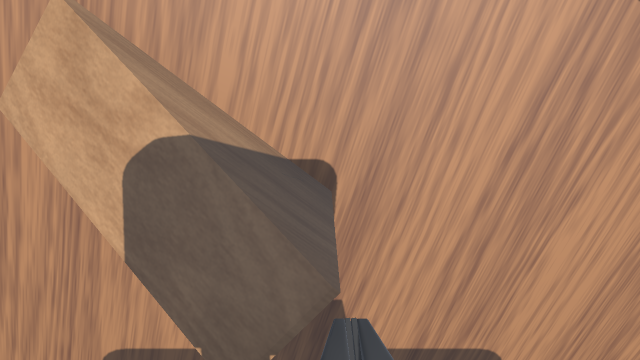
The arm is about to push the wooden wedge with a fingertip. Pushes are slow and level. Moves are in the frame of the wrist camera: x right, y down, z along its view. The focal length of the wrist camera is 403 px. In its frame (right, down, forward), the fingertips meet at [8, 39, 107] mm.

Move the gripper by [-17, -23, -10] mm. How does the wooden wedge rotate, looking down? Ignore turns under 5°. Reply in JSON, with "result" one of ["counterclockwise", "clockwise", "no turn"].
{"result": "counterclockwise"}

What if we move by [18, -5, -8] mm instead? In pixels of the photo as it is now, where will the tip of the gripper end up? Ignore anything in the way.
[425, 314]

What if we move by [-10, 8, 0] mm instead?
[313, 353]

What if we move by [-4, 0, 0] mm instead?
[336, 324]
